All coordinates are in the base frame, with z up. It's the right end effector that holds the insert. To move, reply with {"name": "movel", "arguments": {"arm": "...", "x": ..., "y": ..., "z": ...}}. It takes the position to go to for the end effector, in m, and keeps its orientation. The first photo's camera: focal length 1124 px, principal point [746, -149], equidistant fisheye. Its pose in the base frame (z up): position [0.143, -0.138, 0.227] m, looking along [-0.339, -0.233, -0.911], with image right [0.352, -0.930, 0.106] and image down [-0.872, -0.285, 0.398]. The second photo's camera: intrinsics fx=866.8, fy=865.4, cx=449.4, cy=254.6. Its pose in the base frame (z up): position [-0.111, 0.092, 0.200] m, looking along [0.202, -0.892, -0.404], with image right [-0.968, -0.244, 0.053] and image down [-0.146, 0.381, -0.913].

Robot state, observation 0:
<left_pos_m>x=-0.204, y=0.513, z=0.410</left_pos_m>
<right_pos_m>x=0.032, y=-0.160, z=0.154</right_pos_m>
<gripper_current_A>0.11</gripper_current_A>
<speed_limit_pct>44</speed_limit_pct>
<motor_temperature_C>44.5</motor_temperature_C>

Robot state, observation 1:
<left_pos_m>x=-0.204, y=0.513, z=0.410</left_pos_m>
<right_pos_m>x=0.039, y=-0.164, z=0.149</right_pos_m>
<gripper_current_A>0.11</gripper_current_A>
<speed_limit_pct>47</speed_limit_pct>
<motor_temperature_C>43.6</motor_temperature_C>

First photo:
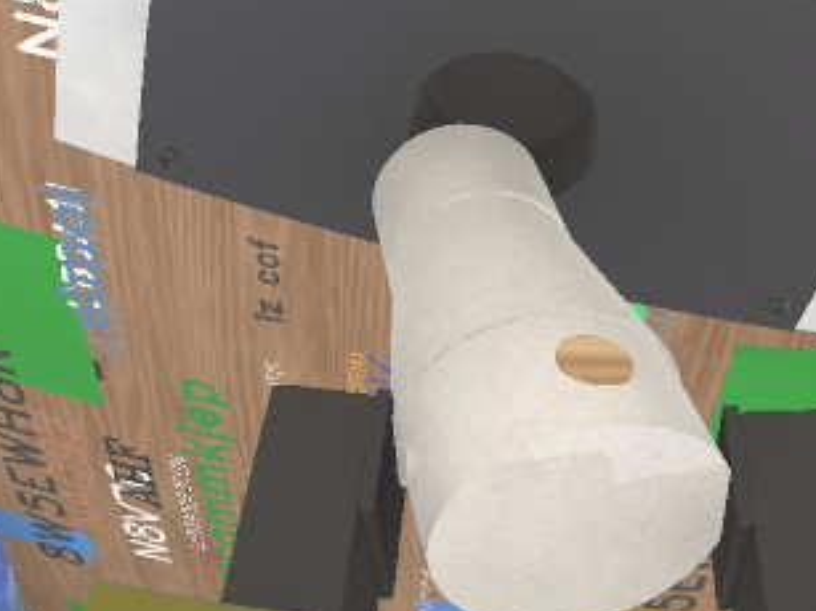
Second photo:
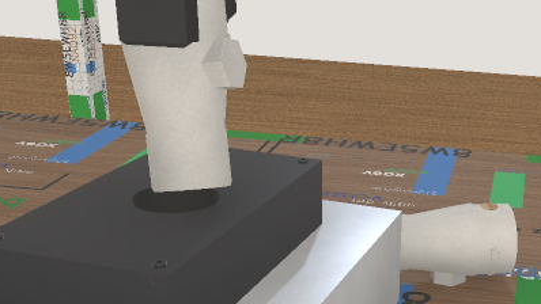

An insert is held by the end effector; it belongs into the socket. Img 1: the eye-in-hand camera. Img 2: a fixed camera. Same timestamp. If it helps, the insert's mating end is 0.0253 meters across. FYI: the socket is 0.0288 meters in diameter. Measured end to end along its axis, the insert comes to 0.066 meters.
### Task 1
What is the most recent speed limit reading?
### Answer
47%
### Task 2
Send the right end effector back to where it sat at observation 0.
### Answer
{"name": "movel", "arguments": {"arm": "right", "x": 0.032, "y": -0.160, "z": 0.154}}
